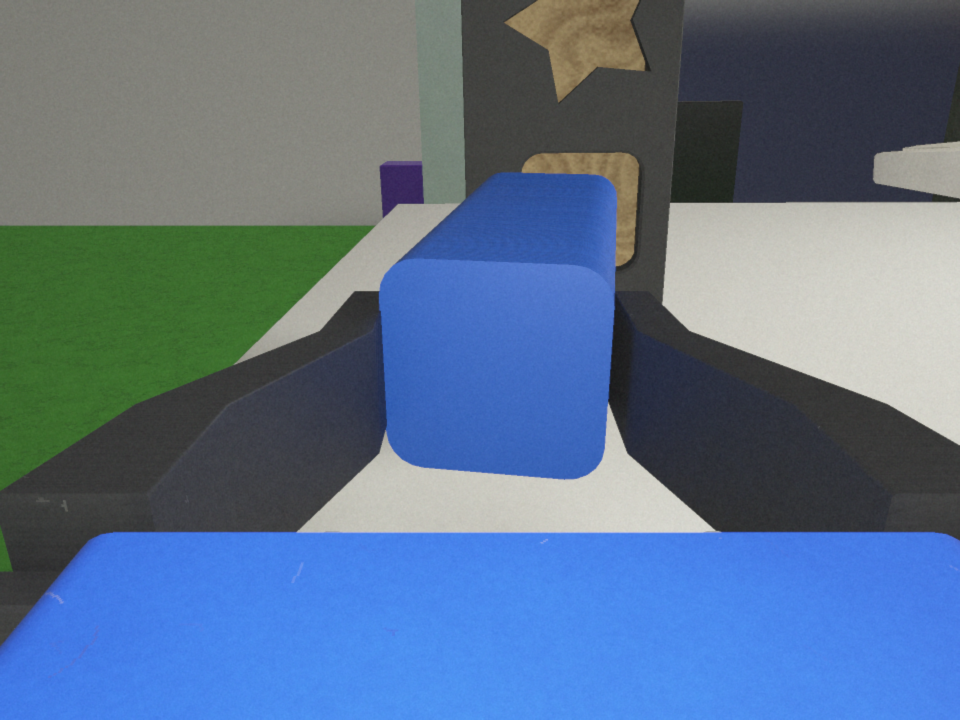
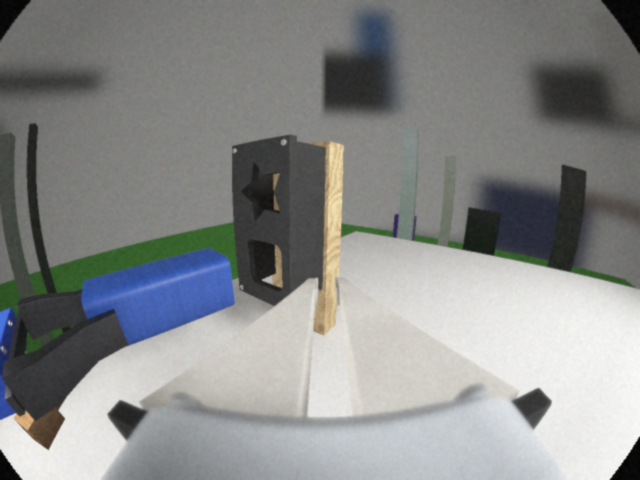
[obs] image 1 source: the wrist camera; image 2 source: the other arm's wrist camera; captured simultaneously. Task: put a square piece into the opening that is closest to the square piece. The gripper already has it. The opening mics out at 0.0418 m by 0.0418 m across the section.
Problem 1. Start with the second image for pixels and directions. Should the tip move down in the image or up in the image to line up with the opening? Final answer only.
Down
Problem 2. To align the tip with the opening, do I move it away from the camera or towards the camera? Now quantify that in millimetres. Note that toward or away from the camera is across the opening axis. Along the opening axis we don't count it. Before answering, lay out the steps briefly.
Tip at x=219, y=276, opening at x=263, y=265
Gap along the axis ≈ 38.0 mm
Pushed straight in, it lands at x=254, y=263
Its miss has a component of 7.9 px away from the camera
Scale that way ≈ 0.68 px/mm
Offset = 7.9 / 0.68 = 11.6 mm
Final answer: Towards, 11.6 mm
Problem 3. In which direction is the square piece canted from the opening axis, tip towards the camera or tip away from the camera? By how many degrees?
Towards, 5°
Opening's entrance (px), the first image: x=580, y=214
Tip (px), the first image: x=546, y=241
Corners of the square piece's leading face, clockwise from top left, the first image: x=480, y=171, x=618, y=174, x=609, y=308, x=480, y=302
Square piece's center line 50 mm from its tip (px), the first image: x=528, y=286
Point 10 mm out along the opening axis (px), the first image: x=581, y=219
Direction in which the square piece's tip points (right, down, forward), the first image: [0.17, -0.37, 0.91]
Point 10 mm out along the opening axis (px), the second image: x=254, y=268
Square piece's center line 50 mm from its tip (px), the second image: x=162, y=294
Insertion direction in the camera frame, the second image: [0.57, -0.22, 0.79]
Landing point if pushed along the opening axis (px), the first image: x=545, y=217
